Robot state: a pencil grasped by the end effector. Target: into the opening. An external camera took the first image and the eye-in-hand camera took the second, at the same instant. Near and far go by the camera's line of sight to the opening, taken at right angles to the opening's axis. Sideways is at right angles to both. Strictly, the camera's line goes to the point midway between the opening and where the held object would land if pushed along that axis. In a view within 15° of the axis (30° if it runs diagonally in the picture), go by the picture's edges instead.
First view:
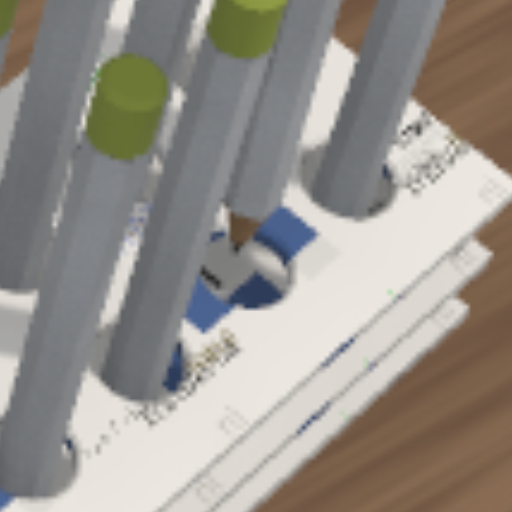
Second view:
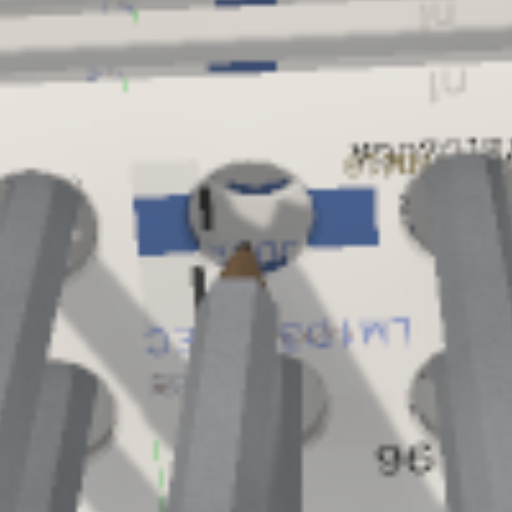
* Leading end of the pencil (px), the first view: (235, 250)
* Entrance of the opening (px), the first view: (245, 265)
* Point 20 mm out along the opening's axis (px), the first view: (271, 186)
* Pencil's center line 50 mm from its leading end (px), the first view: (299, 25)
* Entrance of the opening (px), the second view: (250, 222)
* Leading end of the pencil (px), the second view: (245, 243)
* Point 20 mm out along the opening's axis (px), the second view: (246, 321)
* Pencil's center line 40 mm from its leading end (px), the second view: (216, 483)
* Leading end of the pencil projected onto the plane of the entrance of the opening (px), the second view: (245, 242)
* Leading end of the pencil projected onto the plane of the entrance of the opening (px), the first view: (235, 251)
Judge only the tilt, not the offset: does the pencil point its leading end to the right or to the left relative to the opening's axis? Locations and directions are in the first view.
Right
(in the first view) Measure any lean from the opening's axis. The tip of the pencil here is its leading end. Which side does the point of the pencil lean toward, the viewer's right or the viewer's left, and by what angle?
The viewer's right, 2°
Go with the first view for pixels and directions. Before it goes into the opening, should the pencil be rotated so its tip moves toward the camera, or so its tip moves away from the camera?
It should be rotated so its tip moves away from the camera.
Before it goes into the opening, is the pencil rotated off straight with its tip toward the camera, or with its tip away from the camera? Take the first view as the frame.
It's rotated with its tip toward the camera.
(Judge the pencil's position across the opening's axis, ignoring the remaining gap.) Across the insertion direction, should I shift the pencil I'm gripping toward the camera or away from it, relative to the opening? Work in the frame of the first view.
I should shift it toward the camera.
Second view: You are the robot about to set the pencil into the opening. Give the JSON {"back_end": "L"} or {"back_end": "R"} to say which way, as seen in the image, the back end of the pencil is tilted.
{"back_end": "L"}
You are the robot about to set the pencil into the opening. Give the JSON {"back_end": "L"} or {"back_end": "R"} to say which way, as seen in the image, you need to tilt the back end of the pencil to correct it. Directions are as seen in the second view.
{"back_end": "R"}
